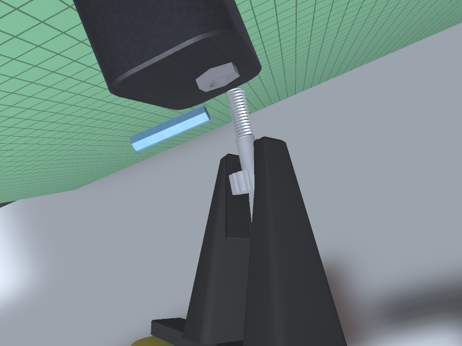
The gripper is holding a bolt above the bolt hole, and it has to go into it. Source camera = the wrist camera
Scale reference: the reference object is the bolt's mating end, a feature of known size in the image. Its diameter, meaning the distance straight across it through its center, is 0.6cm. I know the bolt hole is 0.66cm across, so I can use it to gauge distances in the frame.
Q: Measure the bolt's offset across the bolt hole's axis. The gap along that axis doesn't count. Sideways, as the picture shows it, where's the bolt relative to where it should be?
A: Too far right
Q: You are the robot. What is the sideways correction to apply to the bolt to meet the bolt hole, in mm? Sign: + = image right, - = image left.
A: -3.4 mm
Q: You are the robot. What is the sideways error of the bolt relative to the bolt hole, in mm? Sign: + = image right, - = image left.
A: +3.4 mm
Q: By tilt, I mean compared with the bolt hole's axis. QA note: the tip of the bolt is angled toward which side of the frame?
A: Right
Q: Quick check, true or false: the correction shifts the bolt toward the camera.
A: True
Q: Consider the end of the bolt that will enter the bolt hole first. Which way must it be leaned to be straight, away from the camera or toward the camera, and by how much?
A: Toward the camera, 8°
